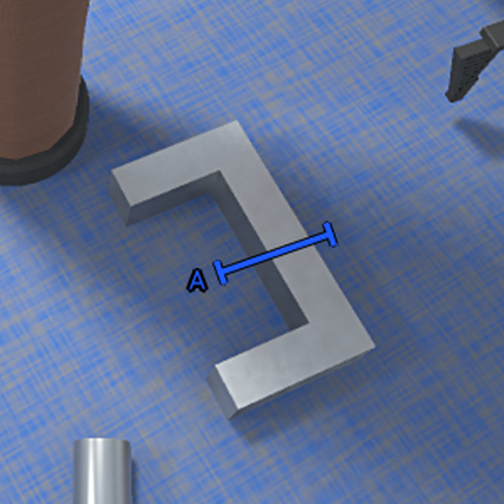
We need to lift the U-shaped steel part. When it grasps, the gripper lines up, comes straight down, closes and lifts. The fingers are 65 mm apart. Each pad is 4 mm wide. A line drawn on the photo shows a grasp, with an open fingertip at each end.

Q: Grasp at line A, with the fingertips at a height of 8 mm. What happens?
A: It's held firmly, and lifts cleanly.
